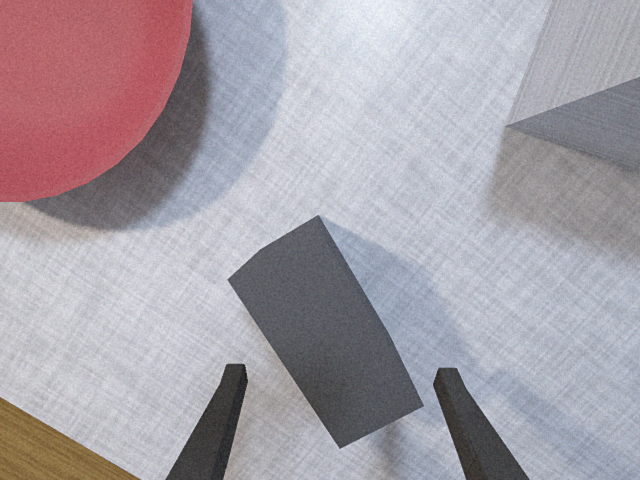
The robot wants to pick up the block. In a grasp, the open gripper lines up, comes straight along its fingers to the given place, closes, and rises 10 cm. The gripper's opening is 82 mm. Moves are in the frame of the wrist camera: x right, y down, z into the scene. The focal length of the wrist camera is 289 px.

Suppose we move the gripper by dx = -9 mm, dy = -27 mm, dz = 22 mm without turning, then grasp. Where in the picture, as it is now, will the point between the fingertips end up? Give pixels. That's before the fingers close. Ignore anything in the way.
(320, 301)

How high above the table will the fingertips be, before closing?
21 mm

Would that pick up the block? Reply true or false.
true

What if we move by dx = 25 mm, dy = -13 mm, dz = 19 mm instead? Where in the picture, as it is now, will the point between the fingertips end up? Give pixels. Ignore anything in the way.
(387, 331)

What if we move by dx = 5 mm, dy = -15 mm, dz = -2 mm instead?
(353, 342)

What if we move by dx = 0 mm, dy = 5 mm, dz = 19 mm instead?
(338, 366)

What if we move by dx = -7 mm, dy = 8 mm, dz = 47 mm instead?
(323, 351)

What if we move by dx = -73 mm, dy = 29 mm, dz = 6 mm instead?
(180, 432)

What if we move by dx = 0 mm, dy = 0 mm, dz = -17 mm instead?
(344, 395)

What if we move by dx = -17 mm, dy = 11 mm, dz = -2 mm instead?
(302, 401)
